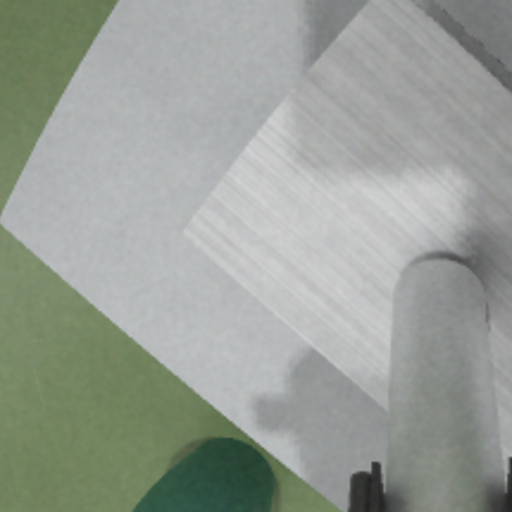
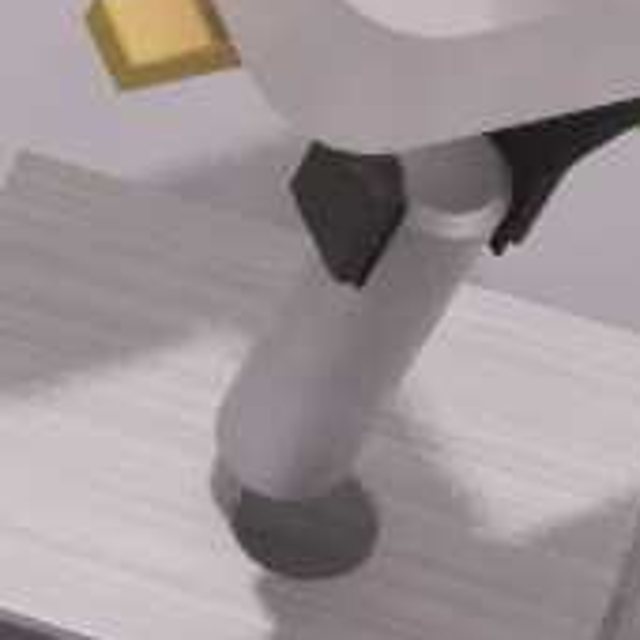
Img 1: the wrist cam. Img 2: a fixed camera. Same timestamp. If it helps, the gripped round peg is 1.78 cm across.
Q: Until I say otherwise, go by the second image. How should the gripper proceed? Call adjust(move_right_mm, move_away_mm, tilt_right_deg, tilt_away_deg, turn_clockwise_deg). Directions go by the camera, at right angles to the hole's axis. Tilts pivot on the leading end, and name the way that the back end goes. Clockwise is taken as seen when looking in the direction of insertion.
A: adjust(4.3, -6.8, -14, 5, 0)
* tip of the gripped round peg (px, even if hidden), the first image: (438, 292)
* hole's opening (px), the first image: (444, 318)
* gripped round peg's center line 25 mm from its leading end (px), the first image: (441, 375)
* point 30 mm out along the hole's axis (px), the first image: (418, 393)
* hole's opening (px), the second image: (306, 517)
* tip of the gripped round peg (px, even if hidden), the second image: (278, 446)
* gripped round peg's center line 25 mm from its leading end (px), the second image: (337, 345)
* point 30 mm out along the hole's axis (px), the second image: (320, 371)
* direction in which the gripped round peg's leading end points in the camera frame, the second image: [-0.25, 0.58, 0.77]
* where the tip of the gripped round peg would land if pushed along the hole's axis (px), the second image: (275, 469)
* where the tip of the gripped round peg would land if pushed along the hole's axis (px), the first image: (442, 282)
